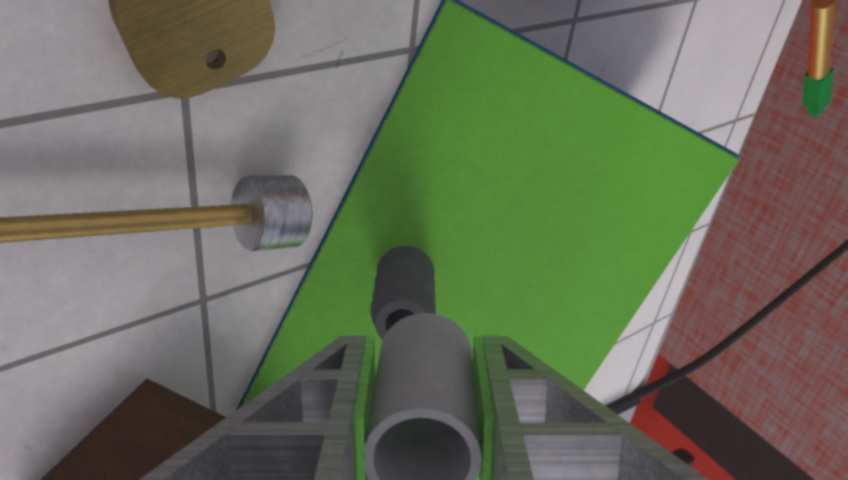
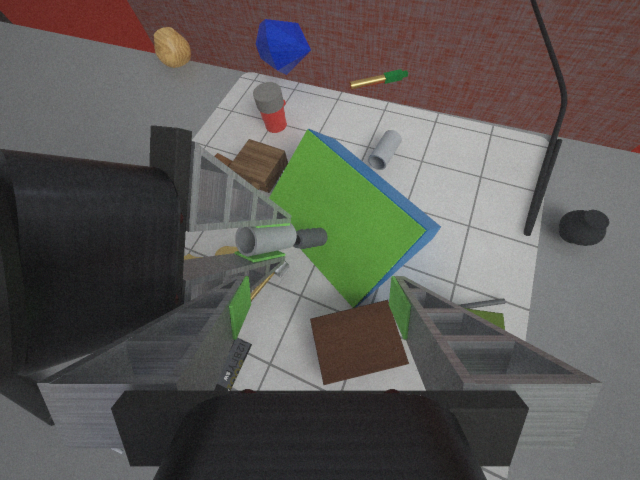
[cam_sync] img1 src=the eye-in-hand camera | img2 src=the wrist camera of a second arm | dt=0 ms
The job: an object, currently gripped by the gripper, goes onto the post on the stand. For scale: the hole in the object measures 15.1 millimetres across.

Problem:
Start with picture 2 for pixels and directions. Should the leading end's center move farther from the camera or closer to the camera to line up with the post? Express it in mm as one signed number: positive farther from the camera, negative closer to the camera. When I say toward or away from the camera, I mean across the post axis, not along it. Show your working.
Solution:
Picture 2: leading end at (286, 234), post at (296, 240)
Picture 1: leading end at (426, 354), post at (402, 324)
Let g be the gap along the axis, d the offset away from picture 2's camera, and s the offset downward in picture 2
s ≈ -4.6 mm
In picture 2 it looks 6.2 mm out along the axis: 0.64 g + 0.77 d + 0.01 s = 6.2
In picture 1 it looks 5.6 mm out along the axis: 0.44 g - 0.82 d + 0.38 s = 5.6
Solving: g = 12.5 mm, d = -2.3 mm
=> 2.3
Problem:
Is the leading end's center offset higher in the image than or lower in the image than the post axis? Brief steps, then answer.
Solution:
Leading end at (286, 234), post at (296, 240)
Gap along the axis ≈ 12.6 mm
Pushed straight on, it lands at (297, 233)
Its miss has a component of 6.5 px up in the image
Scale that way ≈ 1.42 px/mm
Offset = 6.5 / 1.42 = 4.6 mm
=> higher
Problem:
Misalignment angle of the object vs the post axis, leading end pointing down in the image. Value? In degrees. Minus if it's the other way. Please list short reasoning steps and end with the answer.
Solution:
Leading end at (286, 234)
30 mm back along its center line: (251, 239)
If it were straight, that would be at (251, 238)
The difference has a component of 1.0 px down in the image
At about 1.74 px/mm, that's 1.0 / 1.74 = 0.6 mm
Its tail end leans asin(0.6 / 30) = 1° that way, so its leading end points up in the image
=> -1
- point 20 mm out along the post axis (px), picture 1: (399, 371)
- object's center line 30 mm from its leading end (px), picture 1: (422, 444)
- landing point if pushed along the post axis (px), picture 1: (425, 326)
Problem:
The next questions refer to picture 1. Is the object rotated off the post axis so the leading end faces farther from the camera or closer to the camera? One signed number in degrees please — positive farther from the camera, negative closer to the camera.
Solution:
0
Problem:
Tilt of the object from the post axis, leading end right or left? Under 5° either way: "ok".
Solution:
ok
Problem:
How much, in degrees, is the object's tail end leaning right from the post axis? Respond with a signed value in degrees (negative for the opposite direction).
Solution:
-1
